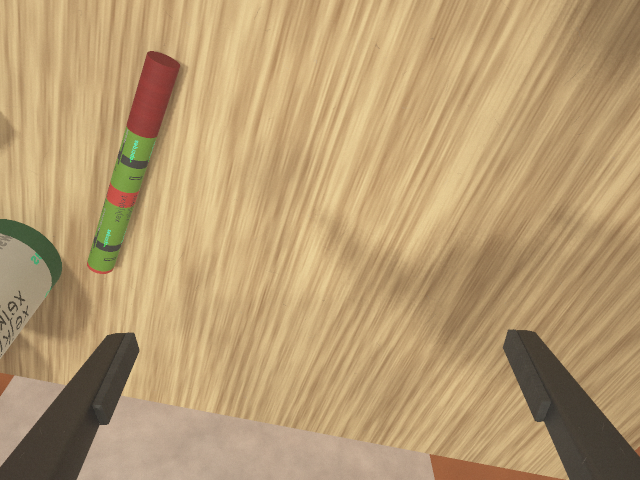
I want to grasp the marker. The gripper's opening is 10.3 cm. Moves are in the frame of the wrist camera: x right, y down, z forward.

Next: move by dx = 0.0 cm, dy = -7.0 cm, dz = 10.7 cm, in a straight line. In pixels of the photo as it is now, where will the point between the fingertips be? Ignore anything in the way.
(319, 156)

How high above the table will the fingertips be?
2.9 cm

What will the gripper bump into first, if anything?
Nothing

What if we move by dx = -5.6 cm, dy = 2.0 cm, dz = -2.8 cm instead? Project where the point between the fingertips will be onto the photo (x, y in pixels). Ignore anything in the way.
(70, 458)

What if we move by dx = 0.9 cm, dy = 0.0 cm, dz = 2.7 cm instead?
(347, 322)

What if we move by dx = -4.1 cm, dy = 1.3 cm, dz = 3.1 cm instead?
(202, 356)

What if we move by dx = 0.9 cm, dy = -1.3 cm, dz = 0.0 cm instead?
(352, 294)

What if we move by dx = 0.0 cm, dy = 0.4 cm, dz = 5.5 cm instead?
(320, 320)

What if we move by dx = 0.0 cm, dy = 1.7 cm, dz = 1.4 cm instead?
(321, 385)

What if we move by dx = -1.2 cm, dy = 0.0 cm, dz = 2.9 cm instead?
(284, 321)
